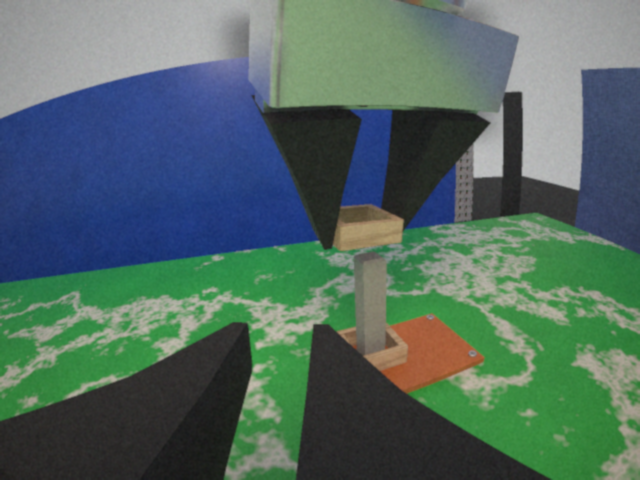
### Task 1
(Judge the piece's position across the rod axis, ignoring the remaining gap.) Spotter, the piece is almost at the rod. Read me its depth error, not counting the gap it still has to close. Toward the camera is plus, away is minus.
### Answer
+2.6 mm

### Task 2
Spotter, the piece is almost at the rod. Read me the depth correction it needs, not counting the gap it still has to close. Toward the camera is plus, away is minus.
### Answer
-2.6 mm

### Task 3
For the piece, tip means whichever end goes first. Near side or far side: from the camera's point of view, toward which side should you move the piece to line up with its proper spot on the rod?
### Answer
Far side

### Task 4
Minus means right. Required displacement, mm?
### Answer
-6.2 mm

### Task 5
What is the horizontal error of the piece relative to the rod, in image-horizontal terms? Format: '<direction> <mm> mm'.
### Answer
left 6.2 mm

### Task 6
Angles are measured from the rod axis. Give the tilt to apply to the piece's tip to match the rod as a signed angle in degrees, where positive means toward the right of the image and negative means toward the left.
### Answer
+4°

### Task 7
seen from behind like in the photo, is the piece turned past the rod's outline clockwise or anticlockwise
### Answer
anticlockwise
